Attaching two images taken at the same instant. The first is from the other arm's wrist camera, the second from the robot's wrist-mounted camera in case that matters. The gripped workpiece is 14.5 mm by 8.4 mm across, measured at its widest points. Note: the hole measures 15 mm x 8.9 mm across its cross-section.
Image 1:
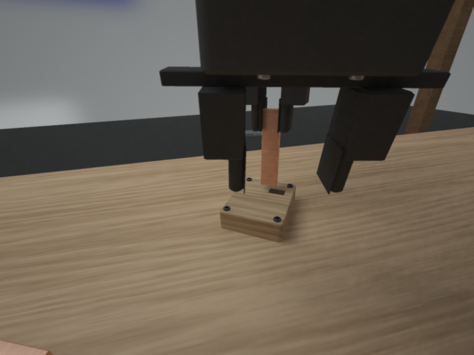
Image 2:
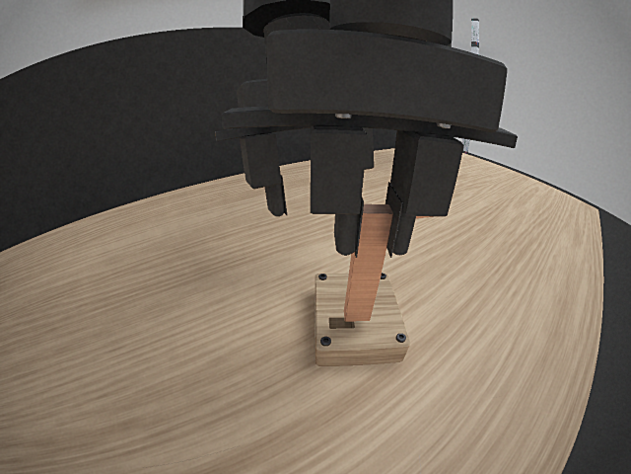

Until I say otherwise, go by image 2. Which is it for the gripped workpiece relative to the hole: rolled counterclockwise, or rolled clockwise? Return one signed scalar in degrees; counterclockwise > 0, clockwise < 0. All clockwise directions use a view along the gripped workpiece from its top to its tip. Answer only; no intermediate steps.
0.0
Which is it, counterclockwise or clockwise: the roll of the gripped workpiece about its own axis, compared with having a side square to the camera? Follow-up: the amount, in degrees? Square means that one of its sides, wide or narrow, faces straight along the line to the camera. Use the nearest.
Counterclockwise, 15.2°
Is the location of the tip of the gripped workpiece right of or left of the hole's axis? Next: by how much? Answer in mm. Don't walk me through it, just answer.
Right, 8.1 mm
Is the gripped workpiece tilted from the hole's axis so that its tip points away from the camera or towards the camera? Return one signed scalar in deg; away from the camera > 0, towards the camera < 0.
3.2
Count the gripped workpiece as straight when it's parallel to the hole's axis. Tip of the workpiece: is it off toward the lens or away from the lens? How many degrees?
Away from the lens, 3.2°
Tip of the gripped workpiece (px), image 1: (269, 183)
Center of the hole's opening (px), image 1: (276, 191)
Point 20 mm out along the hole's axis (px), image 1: (278, 172)
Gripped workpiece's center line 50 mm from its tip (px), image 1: (271, 131)
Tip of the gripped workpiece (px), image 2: (356, 315)
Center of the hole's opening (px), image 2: (341, 322)
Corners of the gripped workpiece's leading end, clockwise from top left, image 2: (343, 310), (368, 309), (370, 320), (344, 321)
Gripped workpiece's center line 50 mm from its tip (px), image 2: (369, 245)
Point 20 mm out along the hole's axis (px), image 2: (344, 298)
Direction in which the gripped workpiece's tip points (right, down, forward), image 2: [-0.01, 0.83, 0.56]
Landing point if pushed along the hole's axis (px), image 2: (355, 323)
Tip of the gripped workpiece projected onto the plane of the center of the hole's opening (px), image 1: (268, 189)
